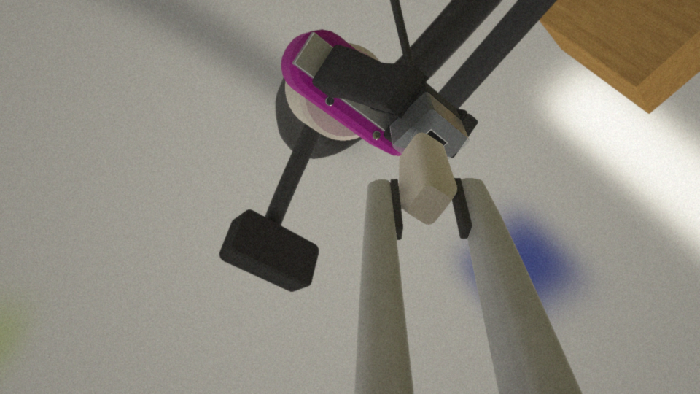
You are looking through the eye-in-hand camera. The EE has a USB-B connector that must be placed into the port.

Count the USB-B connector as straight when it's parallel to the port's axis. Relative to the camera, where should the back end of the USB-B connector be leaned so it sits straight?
Away from the camera
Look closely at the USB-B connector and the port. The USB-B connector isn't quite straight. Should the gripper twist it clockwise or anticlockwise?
clockwise
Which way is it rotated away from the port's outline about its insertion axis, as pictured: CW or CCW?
CCW
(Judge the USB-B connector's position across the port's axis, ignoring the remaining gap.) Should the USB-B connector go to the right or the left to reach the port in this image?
The right
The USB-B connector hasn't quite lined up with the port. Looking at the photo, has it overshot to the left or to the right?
It has overshot to the left.
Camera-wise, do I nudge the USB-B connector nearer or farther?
farther
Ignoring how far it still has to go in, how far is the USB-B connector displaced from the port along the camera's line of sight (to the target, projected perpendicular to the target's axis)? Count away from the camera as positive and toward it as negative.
-6.2 mm
